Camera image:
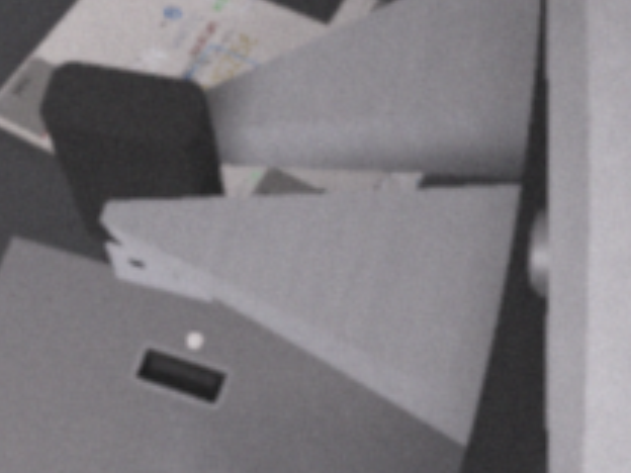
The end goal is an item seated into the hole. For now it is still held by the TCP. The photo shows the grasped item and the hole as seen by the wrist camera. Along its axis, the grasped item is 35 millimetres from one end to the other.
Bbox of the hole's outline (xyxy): [134, 346, 228, 405]
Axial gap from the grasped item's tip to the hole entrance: 27 mm
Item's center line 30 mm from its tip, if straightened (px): (137, 129)
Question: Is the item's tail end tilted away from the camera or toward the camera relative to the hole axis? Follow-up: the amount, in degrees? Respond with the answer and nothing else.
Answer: Toward, 1°
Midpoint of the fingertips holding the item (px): (125, 181)
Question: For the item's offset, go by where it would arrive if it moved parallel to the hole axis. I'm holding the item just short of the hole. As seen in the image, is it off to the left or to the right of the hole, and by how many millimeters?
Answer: To the right, 1 mm
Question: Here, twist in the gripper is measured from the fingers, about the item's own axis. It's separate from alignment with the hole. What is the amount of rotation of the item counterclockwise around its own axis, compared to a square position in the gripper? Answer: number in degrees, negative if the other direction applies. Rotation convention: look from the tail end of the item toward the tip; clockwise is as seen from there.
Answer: 0
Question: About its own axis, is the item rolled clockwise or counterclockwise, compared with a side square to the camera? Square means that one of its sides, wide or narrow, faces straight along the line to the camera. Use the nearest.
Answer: Clockwise
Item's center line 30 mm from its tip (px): (131, 134)
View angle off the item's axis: 26°
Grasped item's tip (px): (170, 273)
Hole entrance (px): (181, 375)
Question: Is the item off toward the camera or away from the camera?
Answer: away from the camera
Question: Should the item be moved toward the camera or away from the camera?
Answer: toward the camera
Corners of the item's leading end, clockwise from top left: (129, 244), (224, 267), (213, 303), (117, 278)
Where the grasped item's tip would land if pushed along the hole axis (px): (188, 362)
